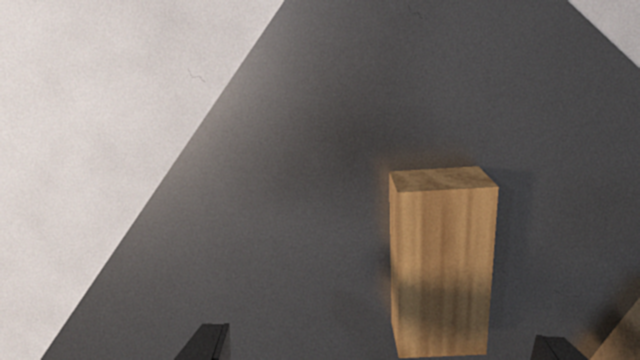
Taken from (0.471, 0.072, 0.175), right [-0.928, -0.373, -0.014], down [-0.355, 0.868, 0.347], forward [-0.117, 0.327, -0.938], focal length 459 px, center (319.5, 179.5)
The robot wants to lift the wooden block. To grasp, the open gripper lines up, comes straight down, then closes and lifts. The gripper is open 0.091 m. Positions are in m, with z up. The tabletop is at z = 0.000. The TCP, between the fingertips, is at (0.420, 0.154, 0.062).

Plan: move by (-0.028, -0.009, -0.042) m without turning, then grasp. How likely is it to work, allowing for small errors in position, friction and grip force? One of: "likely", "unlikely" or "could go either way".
likely

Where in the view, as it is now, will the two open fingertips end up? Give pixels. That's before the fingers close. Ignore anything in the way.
(328, 271) and (562, 280)

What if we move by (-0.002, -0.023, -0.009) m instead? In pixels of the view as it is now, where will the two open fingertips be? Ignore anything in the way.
(265, 265) and (563, 276)

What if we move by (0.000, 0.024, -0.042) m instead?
(232, 315) and (457, 323)

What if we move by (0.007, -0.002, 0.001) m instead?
(208, 329) and (514, 341)

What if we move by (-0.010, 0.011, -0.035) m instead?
(263, 307) and (500, 316)

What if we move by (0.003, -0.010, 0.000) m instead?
(232, 311) and (541, 322)
